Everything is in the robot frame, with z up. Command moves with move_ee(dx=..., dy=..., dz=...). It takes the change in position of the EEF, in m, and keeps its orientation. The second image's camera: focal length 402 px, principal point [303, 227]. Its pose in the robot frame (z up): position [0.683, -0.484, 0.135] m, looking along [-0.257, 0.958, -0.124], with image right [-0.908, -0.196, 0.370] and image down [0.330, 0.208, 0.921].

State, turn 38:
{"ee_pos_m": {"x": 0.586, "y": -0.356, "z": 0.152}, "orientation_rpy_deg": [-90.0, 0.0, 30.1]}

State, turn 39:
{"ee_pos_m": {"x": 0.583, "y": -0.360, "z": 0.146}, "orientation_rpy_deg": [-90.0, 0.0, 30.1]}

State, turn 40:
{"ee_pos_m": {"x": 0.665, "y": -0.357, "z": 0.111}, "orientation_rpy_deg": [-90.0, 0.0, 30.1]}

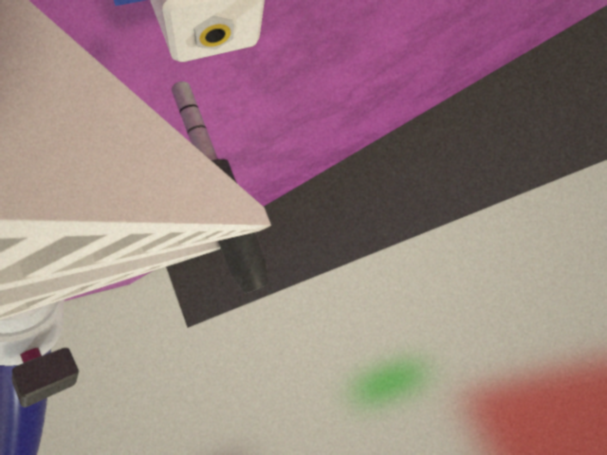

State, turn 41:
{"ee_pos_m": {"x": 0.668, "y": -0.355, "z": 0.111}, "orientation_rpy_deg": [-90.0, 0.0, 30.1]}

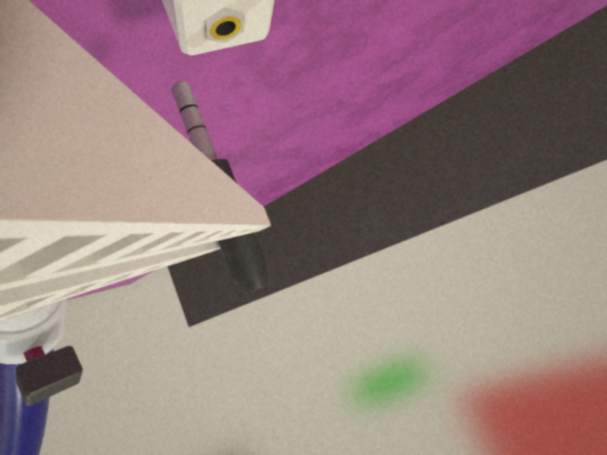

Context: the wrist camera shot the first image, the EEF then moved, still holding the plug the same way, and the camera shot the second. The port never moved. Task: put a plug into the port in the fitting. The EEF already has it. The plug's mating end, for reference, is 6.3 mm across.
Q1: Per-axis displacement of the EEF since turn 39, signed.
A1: {"x": 0.085, "y": 0.005, "z": -0.035}
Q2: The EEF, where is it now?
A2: {"x": 0.668, "y": -0.355, "z": 0.111}
